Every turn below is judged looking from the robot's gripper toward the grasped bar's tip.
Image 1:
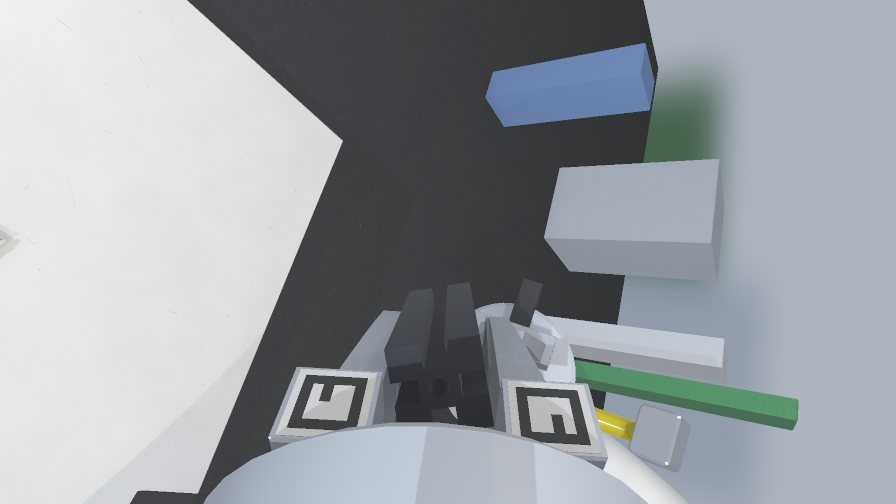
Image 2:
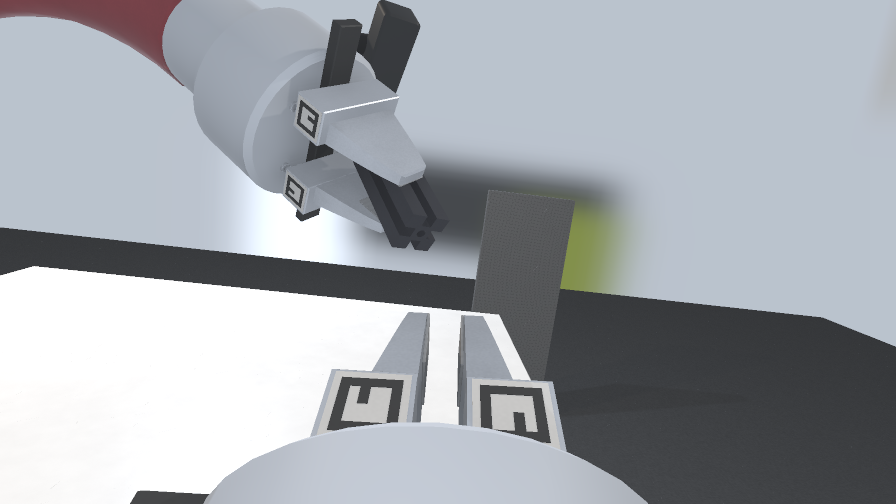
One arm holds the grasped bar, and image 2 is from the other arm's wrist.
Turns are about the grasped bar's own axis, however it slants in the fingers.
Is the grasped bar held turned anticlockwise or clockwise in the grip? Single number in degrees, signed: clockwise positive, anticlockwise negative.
-13
